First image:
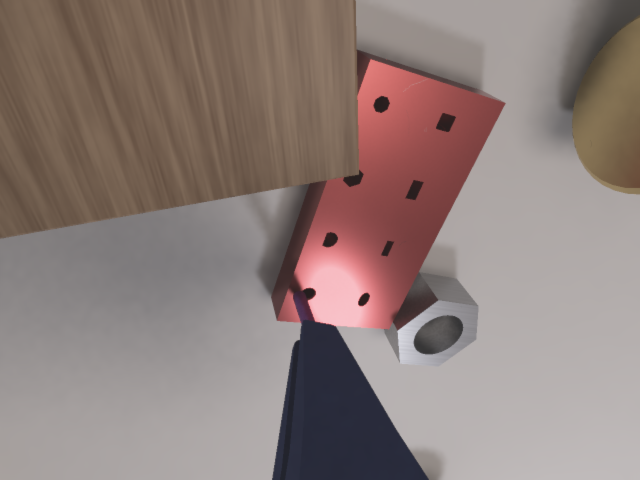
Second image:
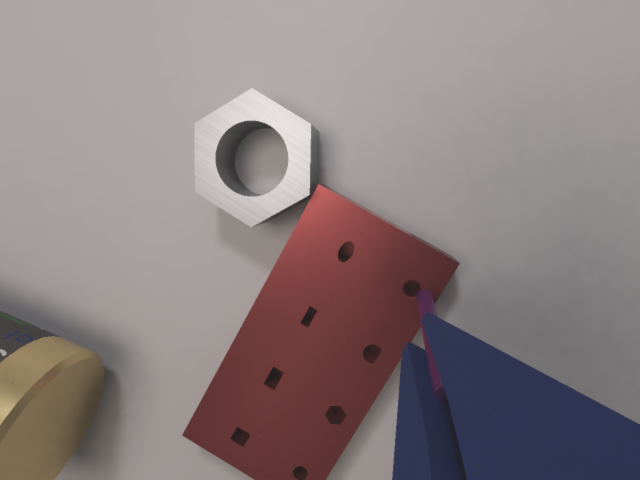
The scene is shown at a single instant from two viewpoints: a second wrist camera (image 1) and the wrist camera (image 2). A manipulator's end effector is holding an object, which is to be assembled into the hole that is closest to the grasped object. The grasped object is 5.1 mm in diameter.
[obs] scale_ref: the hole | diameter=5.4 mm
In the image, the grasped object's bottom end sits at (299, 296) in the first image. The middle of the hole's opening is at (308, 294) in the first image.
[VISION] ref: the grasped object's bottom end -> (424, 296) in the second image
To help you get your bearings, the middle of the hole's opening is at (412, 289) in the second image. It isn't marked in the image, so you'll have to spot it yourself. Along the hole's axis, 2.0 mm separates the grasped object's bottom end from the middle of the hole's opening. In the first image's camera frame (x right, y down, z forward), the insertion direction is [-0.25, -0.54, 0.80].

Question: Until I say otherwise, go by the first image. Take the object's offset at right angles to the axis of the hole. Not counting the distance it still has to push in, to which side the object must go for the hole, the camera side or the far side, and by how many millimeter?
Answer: To the far side, 2.1 mm.
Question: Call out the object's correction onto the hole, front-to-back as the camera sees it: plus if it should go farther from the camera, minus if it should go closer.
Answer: +2.1 mm
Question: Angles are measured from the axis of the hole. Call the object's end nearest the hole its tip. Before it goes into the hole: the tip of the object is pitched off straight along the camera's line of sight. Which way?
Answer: Away from the lens
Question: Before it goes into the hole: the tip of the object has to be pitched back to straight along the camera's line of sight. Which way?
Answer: Toward the lens
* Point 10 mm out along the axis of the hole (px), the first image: (314, 310)
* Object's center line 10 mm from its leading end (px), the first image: (304, 310)
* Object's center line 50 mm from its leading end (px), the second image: (442, 381)
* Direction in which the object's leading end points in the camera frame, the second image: [0.14, -0.25, 0.96]
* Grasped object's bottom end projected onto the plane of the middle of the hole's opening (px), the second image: (423, 295)
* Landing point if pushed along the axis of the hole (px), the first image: (298, 293)
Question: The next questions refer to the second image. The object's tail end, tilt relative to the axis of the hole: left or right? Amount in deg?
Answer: 0°
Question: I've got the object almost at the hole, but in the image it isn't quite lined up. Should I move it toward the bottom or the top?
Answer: top
